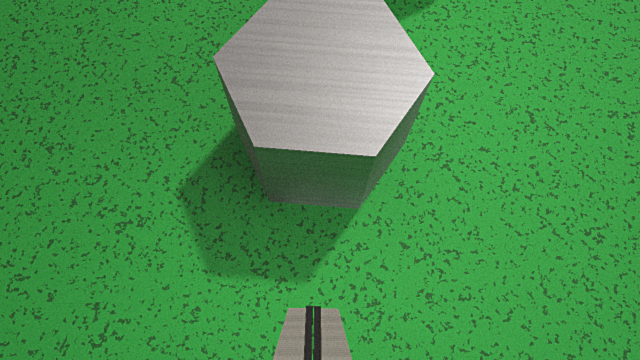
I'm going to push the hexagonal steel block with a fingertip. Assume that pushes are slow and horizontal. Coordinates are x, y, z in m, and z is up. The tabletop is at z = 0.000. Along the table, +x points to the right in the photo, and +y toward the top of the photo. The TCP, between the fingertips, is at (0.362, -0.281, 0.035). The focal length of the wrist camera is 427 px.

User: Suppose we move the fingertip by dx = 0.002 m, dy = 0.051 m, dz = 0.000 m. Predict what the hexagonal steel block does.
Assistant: It slides along with almost no turn.

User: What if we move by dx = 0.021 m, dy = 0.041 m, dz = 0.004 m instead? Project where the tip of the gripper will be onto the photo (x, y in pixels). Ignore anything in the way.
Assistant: (395, 149)
